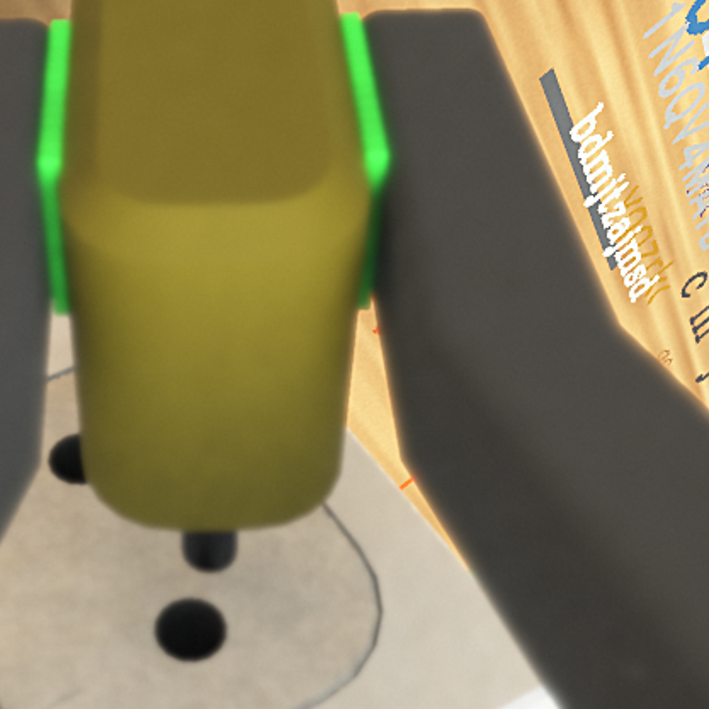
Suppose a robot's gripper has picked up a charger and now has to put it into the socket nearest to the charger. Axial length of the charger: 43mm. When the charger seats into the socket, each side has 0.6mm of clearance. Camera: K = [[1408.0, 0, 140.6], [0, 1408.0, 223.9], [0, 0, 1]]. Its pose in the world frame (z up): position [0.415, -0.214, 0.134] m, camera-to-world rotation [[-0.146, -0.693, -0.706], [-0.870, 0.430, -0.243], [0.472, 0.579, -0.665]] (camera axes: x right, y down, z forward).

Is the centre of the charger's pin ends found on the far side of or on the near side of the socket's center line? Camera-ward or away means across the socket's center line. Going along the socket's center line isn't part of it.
far side
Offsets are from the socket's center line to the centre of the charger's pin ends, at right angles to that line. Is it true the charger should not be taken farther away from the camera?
Yes
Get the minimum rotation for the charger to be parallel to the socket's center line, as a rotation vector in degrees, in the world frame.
[0, 0, 0]
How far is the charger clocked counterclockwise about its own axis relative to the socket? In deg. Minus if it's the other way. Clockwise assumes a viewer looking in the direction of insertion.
-28
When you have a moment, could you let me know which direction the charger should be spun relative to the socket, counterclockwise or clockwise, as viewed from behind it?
Counterclockwise
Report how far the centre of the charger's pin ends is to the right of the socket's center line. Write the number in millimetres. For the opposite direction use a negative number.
6.2
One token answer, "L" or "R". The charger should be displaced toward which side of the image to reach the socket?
L
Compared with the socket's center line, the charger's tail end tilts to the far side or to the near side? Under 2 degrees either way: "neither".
neither
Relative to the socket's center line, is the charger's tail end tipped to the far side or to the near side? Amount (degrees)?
0 degrees
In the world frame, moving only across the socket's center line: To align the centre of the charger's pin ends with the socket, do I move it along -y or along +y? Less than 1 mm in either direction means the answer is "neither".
+y
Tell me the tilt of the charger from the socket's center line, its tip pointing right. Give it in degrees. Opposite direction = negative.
0
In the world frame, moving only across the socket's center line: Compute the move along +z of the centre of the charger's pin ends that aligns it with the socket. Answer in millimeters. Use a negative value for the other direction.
2.8
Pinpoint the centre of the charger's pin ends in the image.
[205, 457]
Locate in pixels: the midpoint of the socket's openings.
[132, 539]
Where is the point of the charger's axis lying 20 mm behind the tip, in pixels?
[205, 286]
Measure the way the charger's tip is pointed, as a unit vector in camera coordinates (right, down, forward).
[0.03, 0.74, 0.67]
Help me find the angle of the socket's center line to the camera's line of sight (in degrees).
36 degrees
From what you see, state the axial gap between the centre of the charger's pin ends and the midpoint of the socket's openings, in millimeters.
2.2 mm
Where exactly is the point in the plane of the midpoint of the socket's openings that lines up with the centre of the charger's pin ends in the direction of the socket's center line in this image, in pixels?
[205, 473]
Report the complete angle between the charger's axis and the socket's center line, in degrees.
0 degrees
